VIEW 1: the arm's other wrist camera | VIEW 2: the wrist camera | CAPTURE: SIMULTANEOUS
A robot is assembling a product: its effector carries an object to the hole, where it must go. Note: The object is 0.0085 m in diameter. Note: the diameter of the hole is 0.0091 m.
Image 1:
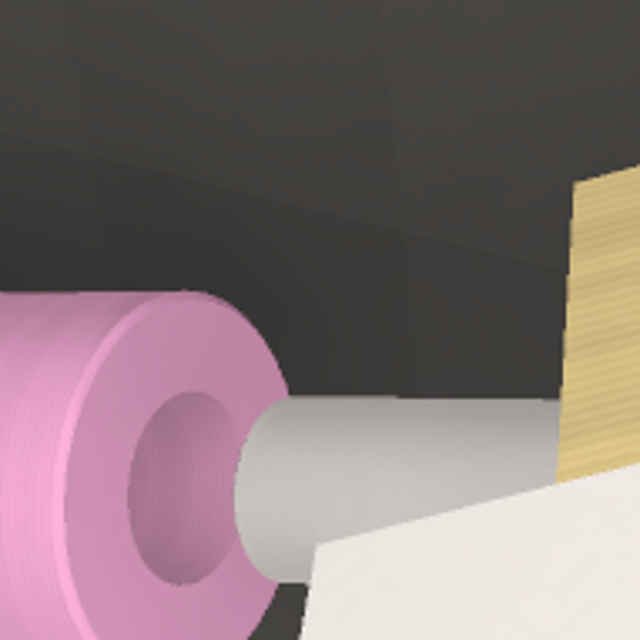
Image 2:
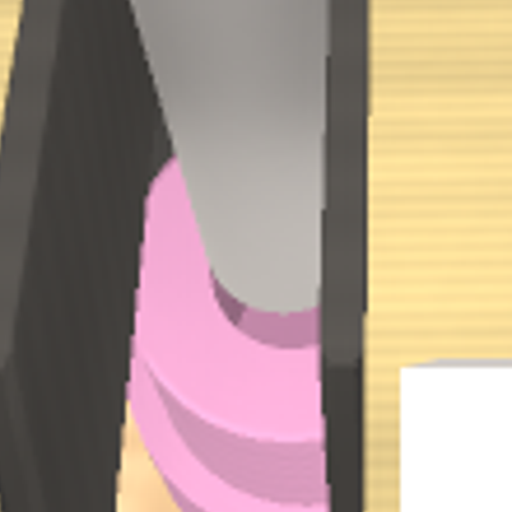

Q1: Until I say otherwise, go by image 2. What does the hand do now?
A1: It's lined up and straight, so push it straight in.
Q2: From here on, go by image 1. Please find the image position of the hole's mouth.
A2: (189, 487)
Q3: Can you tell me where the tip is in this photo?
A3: (282, 488)
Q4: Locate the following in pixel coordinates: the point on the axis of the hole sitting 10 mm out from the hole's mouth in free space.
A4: (359, 492)
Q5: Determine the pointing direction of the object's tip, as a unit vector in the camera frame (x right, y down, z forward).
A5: [-0.88, 0.10, 0.47]
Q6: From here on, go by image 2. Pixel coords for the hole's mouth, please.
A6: (294, 265)
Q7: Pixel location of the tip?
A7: (285, 235)
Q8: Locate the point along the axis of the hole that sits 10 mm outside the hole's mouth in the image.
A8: (283, 209)
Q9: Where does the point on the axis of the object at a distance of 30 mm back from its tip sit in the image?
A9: (245, 17)
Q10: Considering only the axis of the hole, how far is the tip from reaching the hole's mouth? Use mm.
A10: 6 mm
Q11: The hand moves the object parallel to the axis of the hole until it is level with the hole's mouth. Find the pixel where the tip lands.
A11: (291, 265)
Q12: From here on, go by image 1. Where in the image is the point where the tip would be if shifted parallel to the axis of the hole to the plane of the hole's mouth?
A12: (188, 485)
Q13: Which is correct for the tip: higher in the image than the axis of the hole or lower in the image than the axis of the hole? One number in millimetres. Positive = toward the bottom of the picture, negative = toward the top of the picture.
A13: 0
